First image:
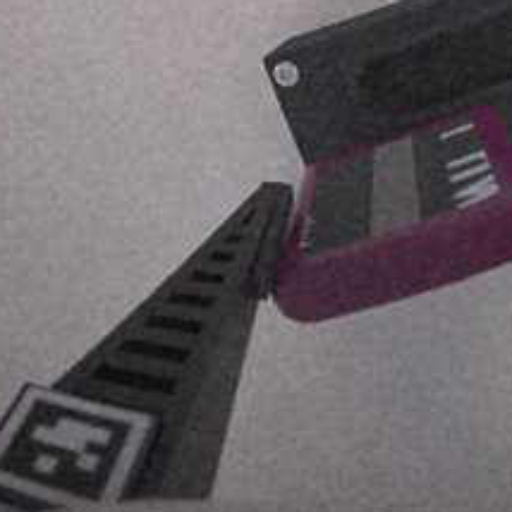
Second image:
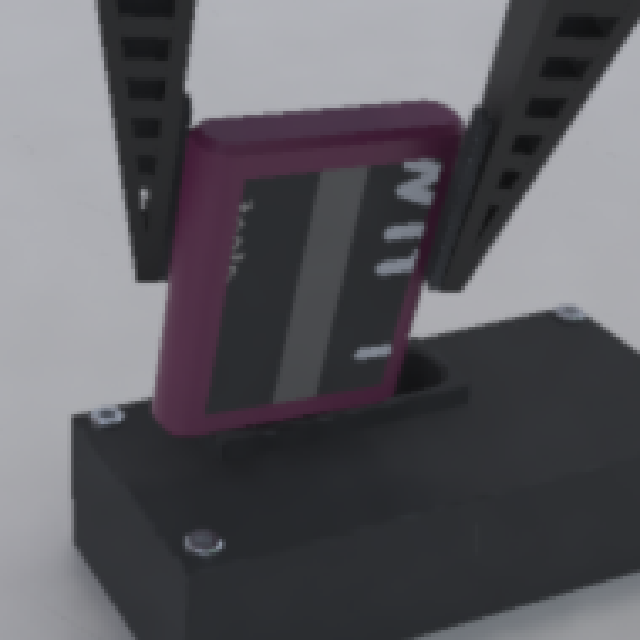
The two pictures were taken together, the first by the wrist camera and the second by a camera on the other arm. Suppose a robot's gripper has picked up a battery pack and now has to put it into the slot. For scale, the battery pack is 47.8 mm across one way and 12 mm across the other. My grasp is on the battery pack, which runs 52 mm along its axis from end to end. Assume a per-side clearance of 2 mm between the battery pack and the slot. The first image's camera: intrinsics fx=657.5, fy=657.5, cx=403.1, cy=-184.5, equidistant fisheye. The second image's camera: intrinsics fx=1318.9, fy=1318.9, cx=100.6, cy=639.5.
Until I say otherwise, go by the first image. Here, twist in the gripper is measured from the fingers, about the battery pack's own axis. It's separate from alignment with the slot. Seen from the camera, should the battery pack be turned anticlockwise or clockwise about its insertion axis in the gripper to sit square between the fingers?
Clockwise
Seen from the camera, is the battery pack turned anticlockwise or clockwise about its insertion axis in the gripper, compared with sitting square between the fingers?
Anticlockwise
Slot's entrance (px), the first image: [462, 63]
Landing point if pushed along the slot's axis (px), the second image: [269, 446]
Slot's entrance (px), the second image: [325, 386]
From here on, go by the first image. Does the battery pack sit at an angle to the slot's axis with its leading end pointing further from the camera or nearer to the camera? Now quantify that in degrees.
Nearer, 1°
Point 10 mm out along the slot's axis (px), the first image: [464, 73]
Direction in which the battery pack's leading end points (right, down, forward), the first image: [-0.03, 0.13, 0.99]
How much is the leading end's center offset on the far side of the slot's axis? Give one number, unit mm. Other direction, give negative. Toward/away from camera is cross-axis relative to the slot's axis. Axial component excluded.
21.4
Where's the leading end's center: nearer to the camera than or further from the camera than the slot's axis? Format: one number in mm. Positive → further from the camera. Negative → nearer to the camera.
21.4
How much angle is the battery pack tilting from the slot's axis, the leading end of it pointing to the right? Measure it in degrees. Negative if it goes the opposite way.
-5
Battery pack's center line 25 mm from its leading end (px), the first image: [405, 201]
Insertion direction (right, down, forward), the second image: [0.00, 0.74, 0.67]
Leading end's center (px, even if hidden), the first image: [402, 155]
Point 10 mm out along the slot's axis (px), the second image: [331, 340]
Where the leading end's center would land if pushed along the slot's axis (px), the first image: [404, 143]
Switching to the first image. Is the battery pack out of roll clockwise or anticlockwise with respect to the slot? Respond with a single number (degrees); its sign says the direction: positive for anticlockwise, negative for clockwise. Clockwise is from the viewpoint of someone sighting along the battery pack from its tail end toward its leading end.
1
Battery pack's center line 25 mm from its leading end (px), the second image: [300, 280]
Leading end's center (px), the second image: [273, 405]
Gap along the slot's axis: 8.8 mm
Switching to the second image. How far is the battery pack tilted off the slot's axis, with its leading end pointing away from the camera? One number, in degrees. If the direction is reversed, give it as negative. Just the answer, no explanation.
1
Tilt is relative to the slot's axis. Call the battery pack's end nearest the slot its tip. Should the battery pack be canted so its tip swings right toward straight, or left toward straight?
Right
